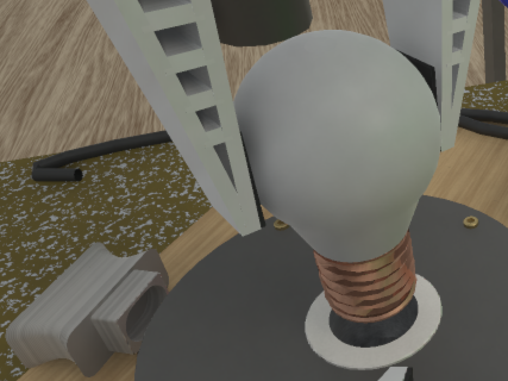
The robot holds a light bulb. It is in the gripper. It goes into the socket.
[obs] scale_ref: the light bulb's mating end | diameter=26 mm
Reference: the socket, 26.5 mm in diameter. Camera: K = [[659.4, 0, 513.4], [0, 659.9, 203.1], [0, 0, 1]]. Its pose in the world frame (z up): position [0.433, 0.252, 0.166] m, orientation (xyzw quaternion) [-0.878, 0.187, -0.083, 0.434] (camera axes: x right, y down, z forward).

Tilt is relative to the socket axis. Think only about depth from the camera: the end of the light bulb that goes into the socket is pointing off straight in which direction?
Away from the camera
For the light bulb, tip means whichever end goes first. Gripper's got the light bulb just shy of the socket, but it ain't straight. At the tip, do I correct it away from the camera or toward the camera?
Toward
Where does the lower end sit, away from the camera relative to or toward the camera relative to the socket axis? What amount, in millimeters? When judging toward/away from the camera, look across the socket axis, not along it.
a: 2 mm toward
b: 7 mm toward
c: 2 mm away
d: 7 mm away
a
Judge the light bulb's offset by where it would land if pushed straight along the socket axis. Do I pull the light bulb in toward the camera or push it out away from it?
Push it out away from the camera, 2 mm.
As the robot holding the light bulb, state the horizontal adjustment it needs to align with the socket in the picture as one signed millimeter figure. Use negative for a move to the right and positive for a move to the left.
+1 mm
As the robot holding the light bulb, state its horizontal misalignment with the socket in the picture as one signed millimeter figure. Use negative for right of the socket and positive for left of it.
-1 mm
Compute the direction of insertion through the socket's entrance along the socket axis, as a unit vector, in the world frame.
[0.00, 0.00, -1.00]
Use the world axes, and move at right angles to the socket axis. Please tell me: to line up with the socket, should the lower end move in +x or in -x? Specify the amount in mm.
1 mm -x
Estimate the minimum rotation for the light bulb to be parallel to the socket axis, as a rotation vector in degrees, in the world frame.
[-6, 1, 0]
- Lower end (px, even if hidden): [371, 288]
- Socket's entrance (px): [373, 313]
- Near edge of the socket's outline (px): [380, 345]
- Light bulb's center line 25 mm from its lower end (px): [359, 227]
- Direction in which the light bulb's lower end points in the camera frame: [-0.01, 0.73, 0.69]
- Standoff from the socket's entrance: 12 mm
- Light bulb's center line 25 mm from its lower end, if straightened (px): [357, 220]
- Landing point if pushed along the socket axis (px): [378, 318]
